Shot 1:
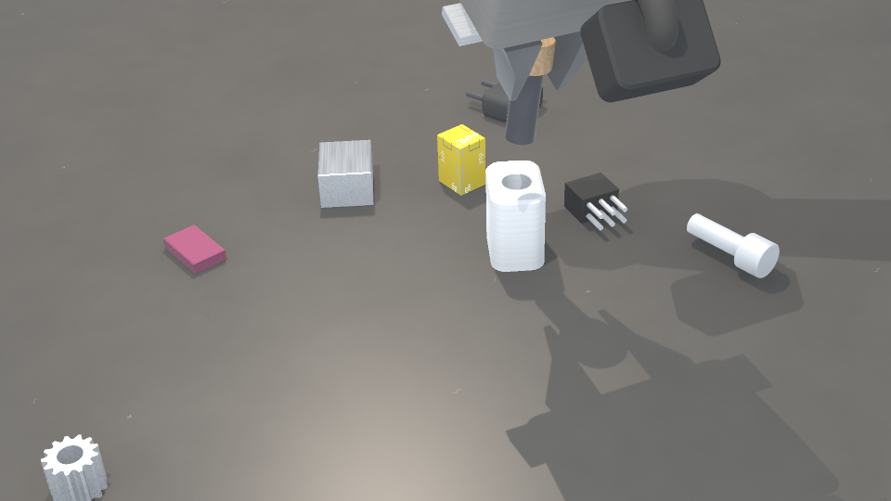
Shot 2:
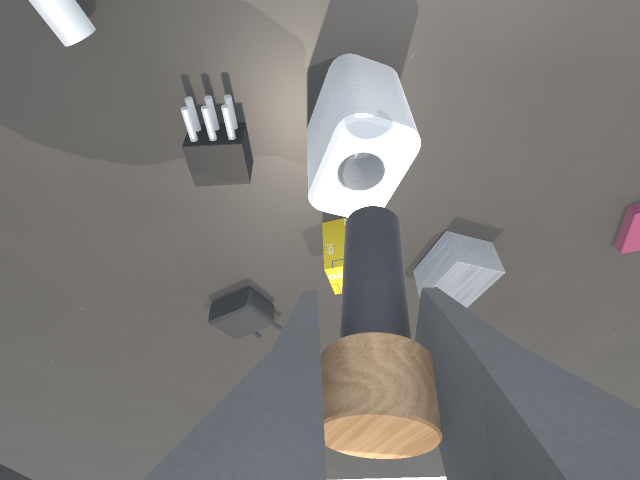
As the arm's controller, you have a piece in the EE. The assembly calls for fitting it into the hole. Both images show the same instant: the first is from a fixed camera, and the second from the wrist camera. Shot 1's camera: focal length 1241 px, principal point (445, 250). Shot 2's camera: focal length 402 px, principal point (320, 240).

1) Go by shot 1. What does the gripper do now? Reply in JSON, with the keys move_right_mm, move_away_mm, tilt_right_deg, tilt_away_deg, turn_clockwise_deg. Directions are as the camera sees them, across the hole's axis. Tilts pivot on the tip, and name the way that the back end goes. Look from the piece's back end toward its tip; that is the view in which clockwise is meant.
{"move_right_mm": -1.5, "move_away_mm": 3.2, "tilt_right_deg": -6, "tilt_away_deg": -1, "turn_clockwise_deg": 0}
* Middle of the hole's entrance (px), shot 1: (516, 181)
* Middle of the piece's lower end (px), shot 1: (519, 137)
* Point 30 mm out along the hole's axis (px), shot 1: (516, 134)
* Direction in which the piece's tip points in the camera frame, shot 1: [-0.08, 0.81, 0.58]
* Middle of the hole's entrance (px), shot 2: (361, 173)
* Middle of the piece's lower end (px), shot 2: (372, 226)
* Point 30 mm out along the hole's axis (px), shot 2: (371, 234)
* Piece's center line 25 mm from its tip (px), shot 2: (374, 294)
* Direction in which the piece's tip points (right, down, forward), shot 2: [0.08, -0.71, 0.70]
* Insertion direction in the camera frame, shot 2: [-0.03, -0.73, 0.68]
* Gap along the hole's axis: 30 mm
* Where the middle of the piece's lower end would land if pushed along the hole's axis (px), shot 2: (362, 165)
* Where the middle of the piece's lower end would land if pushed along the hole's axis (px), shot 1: (519, 184)
